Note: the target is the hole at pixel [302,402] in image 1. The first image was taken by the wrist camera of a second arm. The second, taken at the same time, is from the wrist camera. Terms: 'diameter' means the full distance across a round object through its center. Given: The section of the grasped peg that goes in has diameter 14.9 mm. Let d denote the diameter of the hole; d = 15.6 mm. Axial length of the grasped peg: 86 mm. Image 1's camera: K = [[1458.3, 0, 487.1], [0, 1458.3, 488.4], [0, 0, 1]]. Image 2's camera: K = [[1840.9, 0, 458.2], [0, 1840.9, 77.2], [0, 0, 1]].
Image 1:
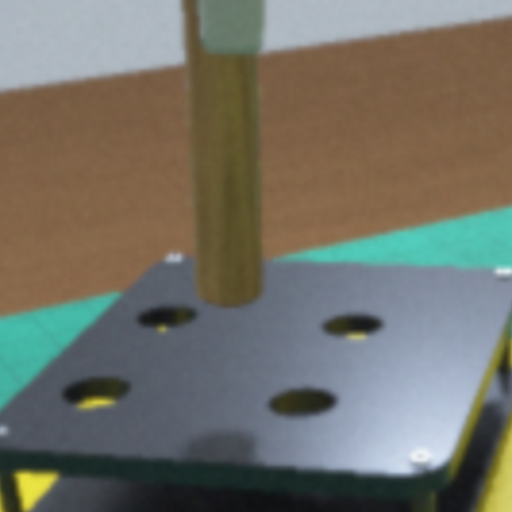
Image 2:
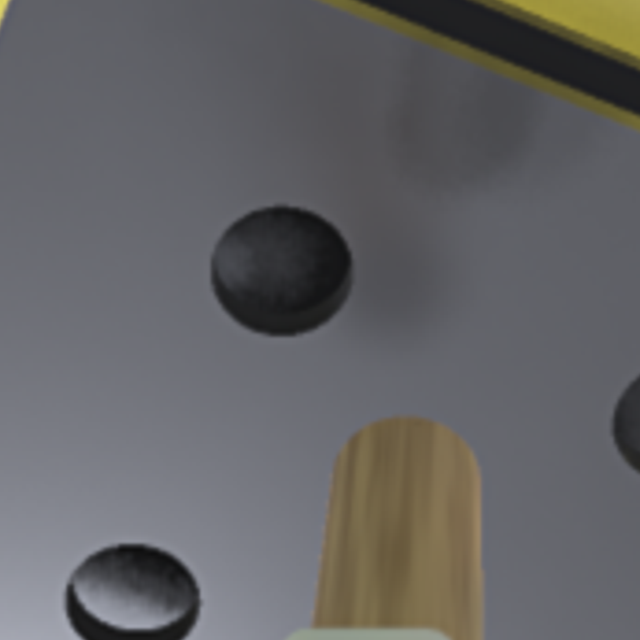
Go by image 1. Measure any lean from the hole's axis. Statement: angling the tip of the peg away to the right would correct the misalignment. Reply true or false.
true

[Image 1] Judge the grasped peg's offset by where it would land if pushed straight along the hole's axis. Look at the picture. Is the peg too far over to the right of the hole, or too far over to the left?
left

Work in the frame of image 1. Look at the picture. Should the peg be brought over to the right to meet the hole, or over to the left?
right

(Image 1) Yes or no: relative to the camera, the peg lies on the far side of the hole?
Yes
